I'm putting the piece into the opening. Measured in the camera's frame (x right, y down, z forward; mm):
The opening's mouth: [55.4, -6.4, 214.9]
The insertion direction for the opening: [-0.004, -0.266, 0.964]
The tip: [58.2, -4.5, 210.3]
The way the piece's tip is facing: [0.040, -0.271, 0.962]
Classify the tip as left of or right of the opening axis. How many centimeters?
right, 0.28 cm

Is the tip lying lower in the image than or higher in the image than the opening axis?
lower

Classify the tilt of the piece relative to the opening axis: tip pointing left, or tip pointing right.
right
